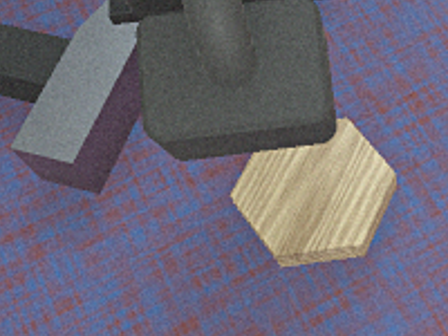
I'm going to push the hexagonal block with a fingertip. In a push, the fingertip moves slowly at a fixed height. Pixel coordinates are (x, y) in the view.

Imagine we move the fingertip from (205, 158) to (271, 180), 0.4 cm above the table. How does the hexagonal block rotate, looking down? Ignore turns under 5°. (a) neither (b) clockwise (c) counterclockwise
a
